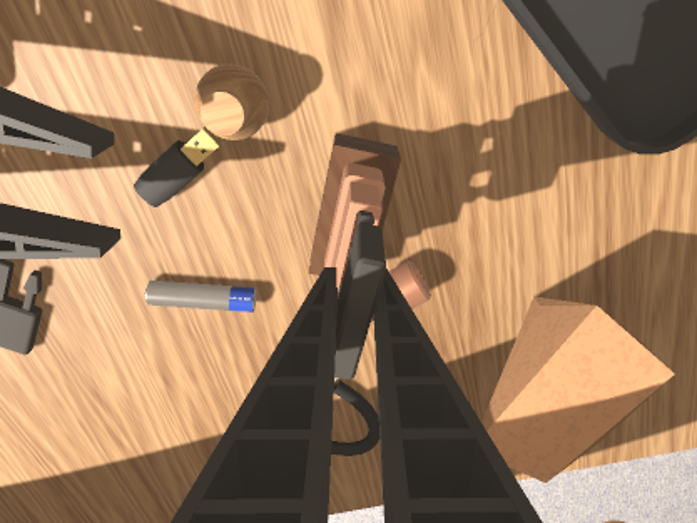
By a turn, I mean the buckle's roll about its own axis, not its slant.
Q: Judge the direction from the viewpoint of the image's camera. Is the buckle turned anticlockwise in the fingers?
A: no
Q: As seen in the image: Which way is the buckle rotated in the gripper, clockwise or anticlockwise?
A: clockwise
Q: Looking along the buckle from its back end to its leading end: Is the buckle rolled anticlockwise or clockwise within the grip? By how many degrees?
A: clockwise, 13°
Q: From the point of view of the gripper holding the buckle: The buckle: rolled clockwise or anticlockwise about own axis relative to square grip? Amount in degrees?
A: clockwise, 13°
